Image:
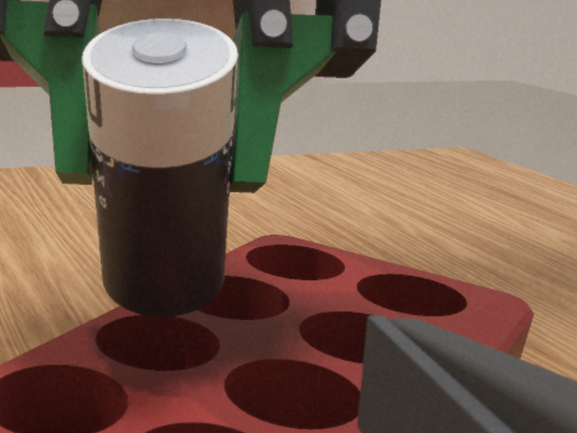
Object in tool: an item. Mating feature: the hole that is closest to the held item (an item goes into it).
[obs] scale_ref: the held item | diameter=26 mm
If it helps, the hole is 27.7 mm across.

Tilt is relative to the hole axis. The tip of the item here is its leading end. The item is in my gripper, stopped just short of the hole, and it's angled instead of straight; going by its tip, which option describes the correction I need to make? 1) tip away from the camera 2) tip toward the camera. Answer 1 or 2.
2

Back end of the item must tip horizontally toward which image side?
Right

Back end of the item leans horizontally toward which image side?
Left
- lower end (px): (163, 275)
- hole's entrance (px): (157, 340)
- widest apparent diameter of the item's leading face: 122 px
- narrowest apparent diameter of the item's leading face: 81 px
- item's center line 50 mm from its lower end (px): (159, 51)
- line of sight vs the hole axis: 63°
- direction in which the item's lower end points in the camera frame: [0.04, 0.68, 0.73]
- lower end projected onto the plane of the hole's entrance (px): (158, 340)
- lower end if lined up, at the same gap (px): (162, 275)
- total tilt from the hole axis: 20°
